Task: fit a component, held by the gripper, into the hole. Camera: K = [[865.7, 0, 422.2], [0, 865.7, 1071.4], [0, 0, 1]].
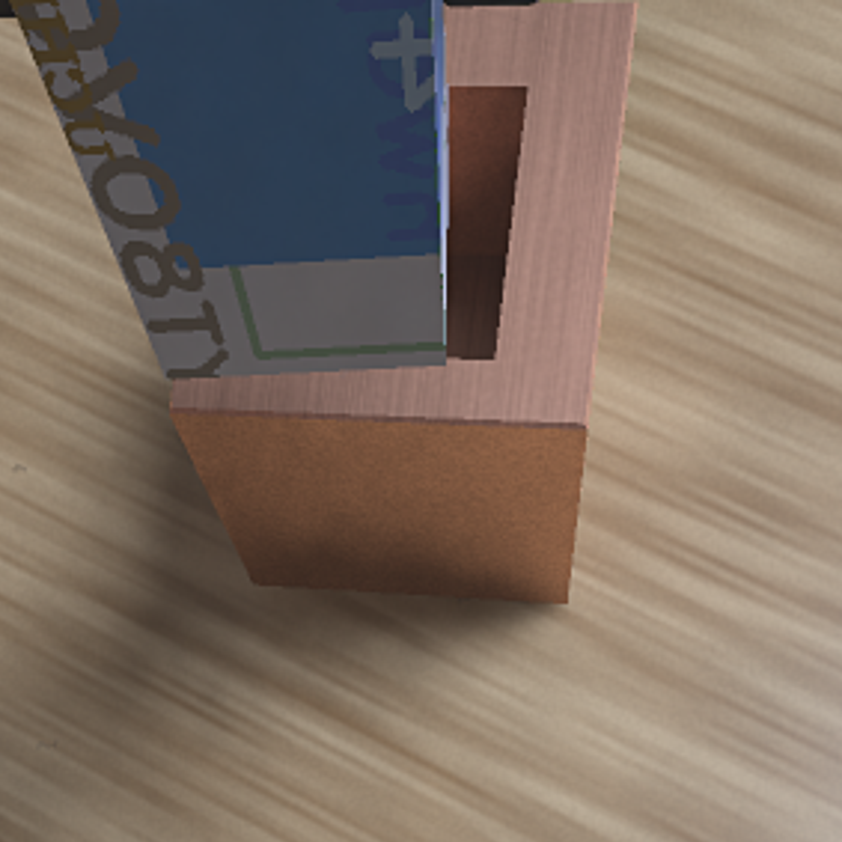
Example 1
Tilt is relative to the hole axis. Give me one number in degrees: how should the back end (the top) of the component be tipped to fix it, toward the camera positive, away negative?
+2°

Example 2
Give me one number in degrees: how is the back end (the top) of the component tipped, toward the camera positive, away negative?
-2°

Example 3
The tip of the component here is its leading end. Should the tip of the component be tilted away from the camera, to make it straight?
Yes

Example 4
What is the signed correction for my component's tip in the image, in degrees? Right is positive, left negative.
2°

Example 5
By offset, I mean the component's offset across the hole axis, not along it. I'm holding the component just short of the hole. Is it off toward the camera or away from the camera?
It's off toward the camera.

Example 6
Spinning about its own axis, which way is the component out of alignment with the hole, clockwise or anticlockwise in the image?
It's out anticlockwise.

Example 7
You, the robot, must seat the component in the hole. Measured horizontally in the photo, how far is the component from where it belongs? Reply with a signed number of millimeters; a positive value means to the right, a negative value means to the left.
-6.5 mm

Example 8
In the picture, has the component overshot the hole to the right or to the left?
It has overshot to the left.
